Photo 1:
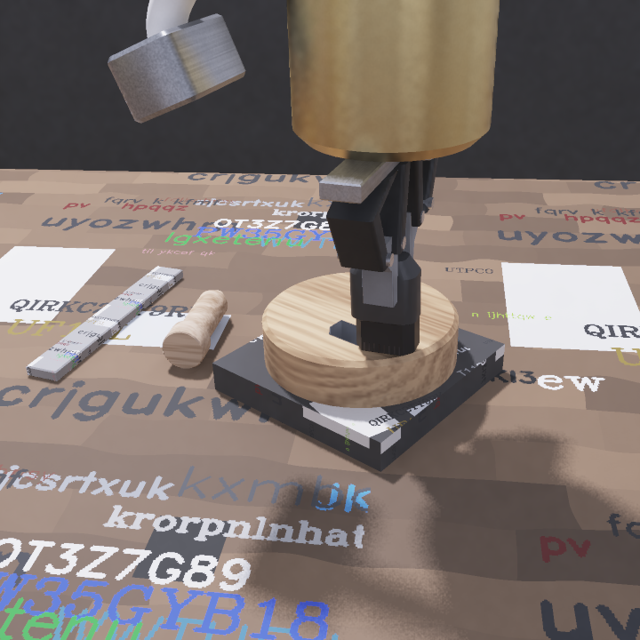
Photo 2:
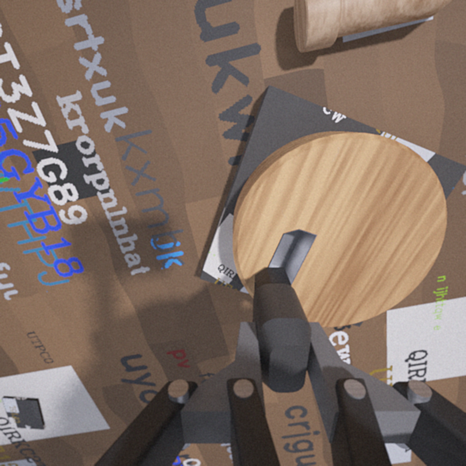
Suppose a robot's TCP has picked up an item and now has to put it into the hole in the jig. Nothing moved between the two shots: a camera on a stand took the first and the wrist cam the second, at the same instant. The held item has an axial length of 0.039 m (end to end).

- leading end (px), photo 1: (386, 346)
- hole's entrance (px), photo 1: (355, 334)
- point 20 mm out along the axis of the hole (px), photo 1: (354, 290)
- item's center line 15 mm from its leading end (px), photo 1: (385, 312)
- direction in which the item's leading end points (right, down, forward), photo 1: [0.05, 0.89, 0.45]
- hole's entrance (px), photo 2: (289, 256)
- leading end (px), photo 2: (268, 292)
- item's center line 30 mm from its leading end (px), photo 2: (281, 346)
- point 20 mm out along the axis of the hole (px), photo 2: (300, 284)
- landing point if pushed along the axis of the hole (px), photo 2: (267, 289)
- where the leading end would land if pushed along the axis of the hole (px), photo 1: (386, 350)

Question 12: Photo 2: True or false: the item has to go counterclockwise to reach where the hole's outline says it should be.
False.

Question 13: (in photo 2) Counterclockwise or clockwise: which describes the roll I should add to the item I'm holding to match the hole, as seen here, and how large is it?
Clockwise, 20°.

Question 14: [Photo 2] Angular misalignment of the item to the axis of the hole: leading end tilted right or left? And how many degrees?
left, 2°

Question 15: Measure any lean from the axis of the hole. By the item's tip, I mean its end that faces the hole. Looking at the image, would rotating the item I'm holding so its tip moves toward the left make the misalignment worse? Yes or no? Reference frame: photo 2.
Yes

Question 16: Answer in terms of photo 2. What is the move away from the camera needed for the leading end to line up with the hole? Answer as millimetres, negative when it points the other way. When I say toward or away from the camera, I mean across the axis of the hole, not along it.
-12.5

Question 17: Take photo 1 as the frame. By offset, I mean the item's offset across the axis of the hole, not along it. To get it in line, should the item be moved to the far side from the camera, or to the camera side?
To the far side from the camera, 12.3 mm.

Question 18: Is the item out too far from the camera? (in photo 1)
No
